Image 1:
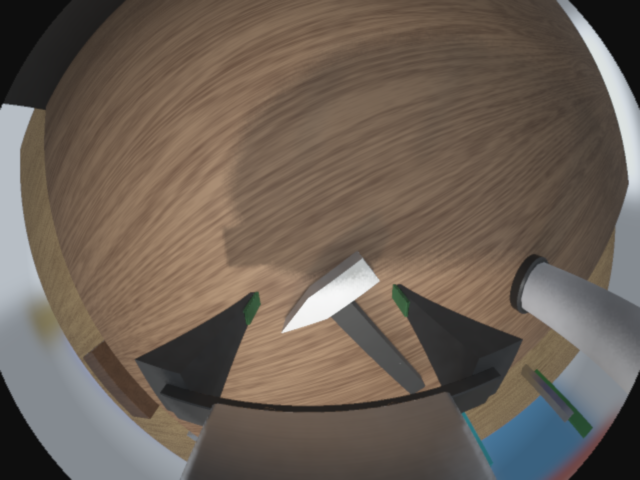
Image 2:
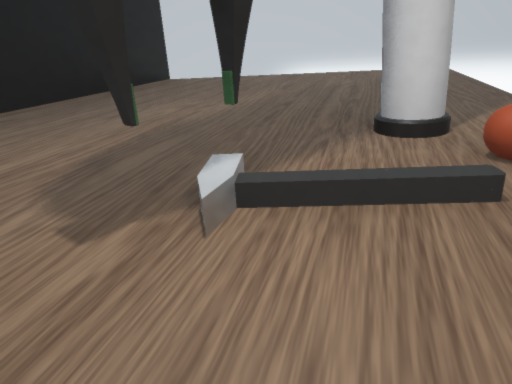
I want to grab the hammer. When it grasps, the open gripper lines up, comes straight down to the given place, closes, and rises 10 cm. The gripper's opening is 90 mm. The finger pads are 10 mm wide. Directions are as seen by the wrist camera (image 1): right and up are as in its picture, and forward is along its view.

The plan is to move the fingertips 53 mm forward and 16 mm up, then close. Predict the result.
It slips out as the fingers close.

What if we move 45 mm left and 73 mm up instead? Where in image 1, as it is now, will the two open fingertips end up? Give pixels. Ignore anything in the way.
(203, 194) and (326, 181)

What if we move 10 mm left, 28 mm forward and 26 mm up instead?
(257, 256) and (369, 250)
